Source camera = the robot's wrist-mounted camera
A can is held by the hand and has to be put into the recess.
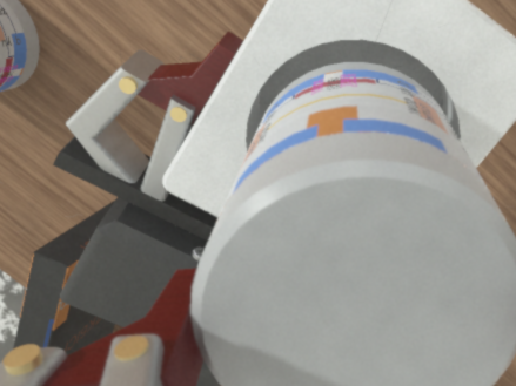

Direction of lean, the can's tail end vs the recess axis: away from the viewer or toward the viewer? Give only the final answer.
toward
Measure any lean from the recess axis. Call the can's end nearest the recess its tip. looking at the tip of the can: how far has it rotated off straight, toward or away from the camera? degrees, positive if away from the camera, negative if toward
+4°
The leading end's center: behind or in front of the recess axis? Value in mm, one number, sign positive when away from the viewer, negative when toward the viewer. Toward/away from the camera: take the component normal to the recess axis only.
2.8
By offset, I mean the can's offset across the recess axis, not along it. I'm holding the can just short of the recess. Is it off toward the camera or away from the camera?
It's off away from the camera.
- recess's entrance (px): (355, 146)
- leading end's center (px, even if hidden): (355, 159)
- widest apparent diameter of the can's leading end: 183 px
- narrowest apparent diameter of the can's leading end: 171 px
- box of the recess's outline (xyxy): [246, 39, 460, 236]
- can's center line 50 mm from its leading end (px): (361, 243)
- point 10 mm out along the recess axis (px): (356, 160)
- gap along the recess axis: 3.0 mm
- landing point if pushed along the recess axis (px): (355, 155)
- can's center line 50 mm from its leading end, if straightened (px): (362, 256)
